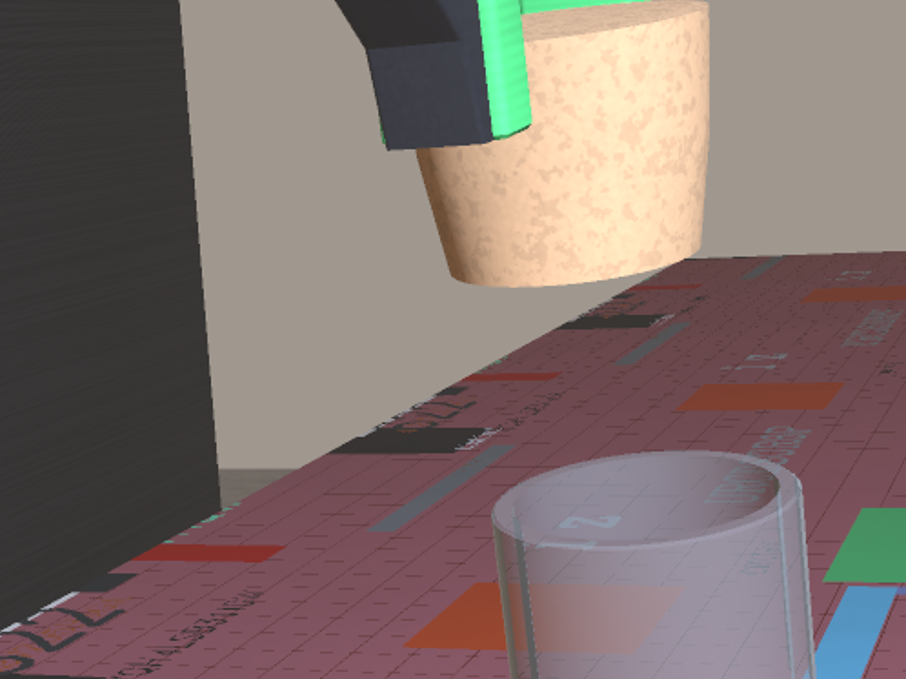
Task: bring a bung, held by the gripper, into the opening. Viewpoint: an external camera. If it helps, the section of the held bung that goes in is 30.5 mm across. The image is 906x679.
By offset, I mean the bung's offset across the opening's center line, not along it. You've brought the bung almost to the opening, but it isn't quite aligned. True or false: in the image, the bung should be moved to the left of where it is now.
False

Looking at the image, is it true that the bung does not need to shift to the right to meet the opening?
No

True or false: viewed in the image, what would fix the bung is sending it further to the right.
True

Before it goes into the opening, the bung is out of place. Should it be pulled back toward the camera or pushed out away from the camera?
Pushed out
